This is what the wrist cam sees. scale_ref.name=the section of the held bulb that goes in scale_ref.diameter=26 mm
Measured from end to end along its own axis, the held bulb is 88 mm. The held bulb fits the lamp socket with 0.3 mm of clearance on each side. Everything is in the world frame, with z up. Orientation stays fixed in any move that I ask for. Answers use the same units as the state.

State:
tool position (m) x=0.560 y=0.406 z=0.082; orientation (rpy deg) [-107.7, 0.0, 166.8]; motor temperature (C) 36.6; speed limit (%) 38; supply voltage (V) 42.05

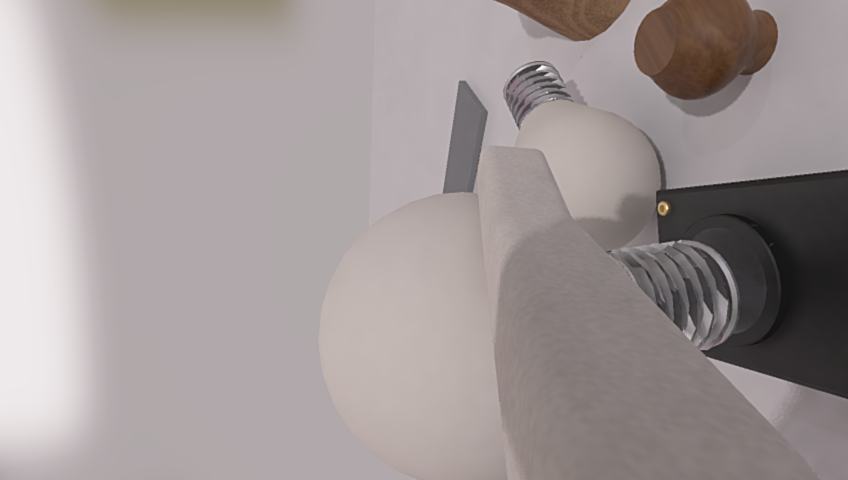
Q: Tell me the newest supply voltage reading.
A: 42.05 V

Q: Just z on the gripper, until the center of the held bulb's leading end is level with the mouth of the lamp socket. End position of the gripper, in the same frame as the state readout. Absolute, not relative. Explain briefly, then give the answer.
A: Now at x=0.560 y=0.406 z=0.082
Move by x=0.000 y=0.000 z=-0.012
x: 0.560 + 0.000 = 0.560
y: 0.406 + 0.000 = 0.406
z: 0.082 - 0.012 = 0.070
Answer: x=0.560 y=0.406 z=0.070

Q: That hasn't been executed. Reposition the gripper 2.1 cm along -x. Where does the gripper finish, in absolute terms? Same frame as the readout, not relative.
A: x=0.539 y=0.406 z=0.082
